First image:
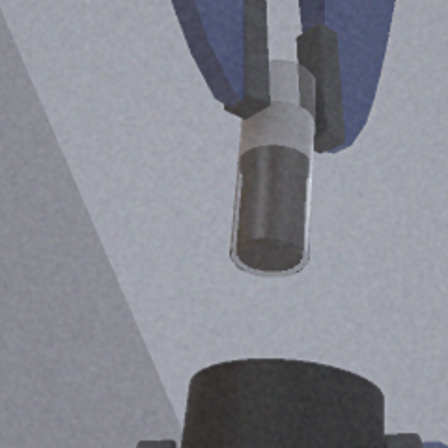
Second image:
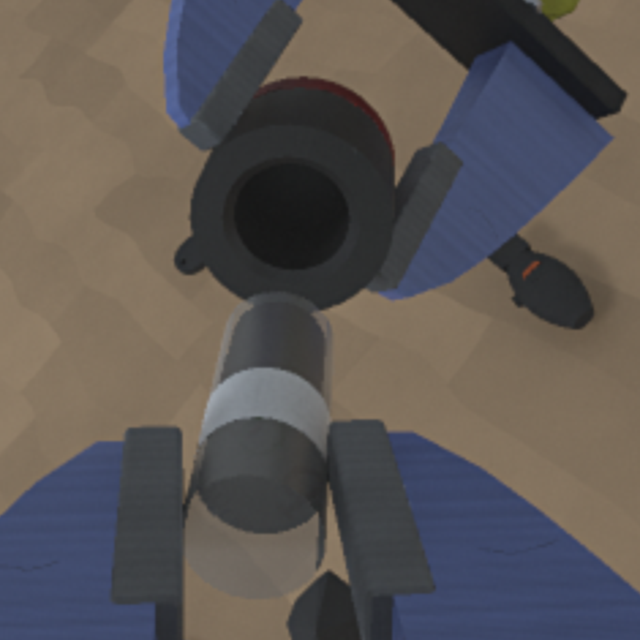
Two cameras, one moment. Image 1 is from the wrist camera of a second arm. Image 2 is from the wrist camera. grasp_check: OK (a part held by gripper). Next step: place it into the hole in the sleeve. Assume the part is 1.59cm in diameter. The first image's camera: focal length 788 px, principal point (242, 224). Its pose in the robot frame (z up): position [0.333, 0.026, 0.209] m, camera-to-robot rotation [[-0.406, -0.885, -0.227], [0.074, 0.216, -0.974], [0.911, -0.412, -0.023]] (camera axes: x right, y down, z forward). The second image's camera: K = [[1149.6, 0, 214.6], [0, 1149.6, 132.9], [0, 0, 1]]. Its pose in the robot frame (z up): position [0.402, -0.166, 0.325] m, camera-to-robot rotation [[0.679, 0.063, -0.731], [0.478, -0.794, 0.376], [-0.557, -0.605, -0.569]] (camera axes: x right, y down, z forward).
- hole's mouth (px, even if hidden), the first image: (285, 395)
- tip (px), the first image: (269, 261)
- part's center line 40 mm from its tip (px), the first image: (279, 101)
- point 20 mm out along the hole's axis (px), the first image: (292, 292)
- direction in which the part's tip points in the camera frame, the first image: [-0.07, 0.87, -0.49]
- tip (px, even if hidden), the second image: (279, 338)
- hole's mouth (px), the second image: (290, 221)
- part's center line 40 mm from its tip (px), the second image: (255, 509)
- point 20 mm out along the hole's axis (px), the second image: (278, 273)
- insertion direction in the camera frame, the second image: [0.15, -0.32, 0.94]
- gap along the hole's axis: 28.2 mm
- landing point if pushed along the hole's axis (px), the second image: (296, 256)
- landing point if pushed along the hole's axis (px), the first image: (256, 399)

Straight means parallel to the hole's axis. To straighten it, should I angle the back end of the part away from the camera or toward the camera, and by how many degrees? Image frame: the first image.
Away from the camera, 2 degrees

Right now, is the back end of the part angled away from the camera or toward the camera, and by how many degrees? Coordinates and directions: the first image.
Toward the camera, 2 degrees

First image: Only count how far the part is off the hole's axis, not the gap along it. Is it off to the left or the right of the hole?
left

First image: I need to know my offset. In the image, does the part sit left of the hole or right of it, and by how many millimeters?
Left of it, 5.0 mm

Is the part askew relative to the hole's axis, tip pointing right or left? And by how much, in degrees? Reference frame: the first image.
right, 1 deg

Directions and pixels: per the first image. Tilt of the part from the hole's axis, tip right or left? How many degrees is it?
right, 1 deg

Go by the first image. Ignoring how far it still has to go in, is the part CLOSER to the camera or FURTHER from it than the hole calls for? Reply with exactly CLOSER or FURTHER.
FURTHER

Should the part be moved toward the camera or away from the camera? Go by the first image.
toward the camera
